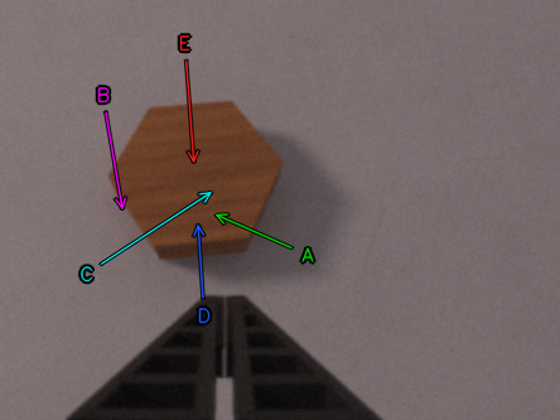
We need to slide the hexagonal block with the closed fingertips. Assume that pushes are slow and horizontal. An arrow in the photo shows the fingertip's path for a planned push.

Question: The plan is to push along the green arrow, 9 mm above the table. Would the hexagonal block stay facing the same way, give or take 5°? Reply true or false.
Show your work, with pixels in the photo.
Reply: The push goes from [291, 247] to [216, 214].
In the photo, it goes mostly left.
The center of mass is at [196, 178].
The push's line passes below the center of mass.
Pushing left, below the center of mass, turns it clockwise.
Answer: false
